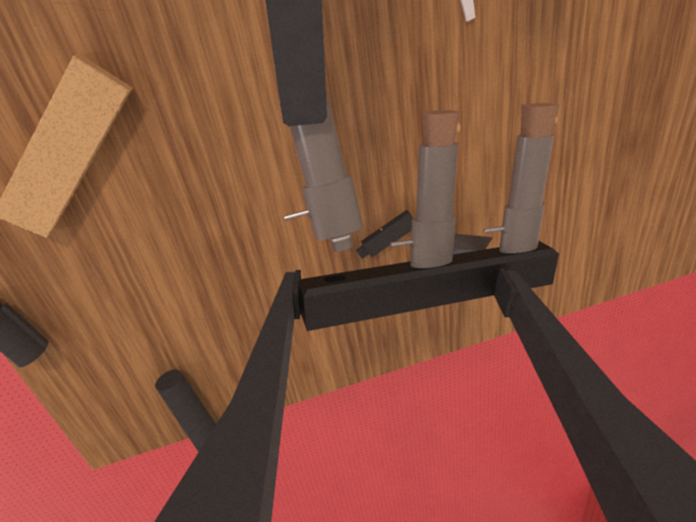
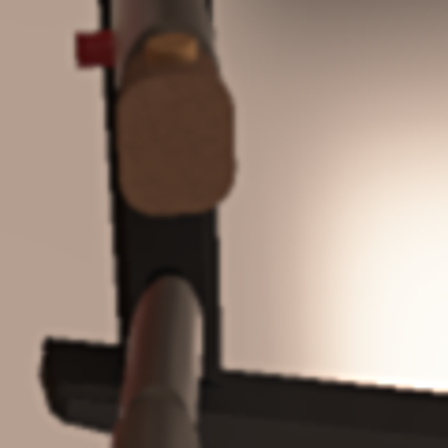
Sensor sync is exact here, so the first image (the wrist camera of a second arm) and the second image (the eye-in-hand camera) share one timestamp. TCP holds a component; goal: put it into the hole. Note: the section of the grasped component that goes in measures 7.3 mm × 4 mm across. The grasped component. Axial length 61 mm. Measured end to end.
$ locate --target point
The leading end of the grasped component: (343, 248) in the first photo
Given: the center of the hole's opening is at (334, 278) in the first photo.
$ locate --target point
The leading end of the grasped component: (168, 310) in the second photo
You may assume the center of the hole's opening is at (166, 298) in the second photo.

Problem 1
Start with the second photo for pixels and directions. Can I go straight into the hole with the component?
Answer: No. Tilt the component's rear end 6.9 deg to the right and 9.7 deg toward the viewer, pivoting on its tip. Turn it 7.2 deg anticlockwise, as seen from its rear end. Shift the component 3.8 mm away from the viewer. Then push it straight in.

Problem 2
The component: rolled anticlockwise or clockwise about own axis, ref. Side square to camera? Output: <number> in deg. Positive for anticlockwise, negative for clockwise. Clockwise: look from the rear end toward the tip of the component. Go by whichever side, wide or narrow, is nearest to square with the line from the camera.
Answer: 0.0

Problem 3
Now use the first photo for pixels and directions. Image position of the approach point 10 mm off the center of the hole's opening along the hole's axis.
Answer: (333, 253)

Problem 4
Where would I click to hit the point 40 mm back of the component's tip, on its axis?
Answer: (314, 133)

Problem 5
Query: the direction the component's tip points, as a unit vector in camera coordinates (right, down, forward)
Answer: [0.23, 0.90, 0.37]

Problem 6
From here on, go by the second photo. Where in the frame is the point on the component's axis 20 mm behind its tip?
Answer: (156, 425)

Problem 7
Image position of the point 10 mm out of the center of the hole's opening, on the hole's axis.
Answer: (170, 336)

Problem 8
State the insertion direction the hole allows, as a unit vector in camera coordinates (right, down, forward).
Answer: [0.07, -0.54, 0.84]

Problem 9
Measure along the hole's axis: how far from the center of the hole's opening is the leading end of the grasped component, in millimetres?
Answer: 11.4 mm

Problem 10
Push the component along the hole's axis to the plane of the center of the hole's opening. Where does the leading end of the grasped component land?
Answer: (164, 268)

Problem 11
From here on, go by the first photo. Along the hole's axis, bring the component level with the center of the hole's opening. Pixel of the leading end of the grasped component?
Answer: (344, 276)
